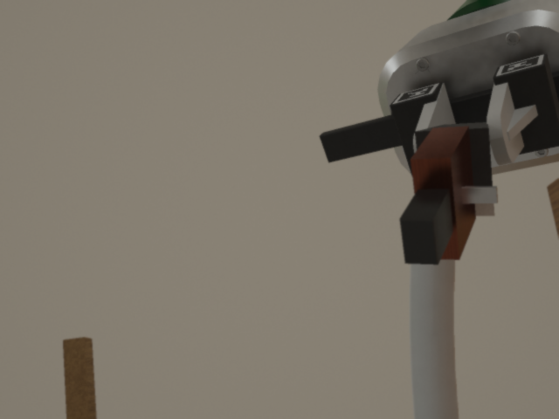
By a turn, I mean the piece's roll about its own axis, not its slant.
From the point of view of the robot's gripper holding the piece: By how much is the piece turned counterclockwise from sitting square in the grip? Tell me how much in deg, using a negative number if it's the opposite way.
+10.6

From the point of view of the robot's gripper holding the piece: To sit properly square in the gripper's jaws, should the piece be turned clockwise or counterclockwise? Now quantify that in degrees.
10.6° clockwise

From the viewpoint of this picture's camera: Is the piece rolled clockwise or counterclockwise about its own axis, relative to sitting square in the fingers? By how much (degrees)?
10.6° clockwise

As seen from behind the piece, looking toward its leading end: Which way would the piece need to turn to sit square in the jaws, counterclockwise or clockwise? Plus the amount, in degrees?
10.6° clockwise

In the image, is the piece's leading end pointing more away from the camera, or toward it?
Toward
